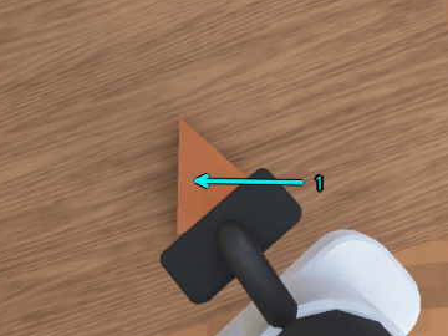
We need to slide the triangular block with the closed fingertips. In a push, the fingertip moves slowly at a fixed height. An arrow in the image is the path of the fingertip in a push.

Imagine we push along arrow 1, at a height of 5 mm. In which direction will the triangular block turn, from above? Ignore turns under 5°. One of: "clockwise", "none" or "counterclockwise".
clockwise
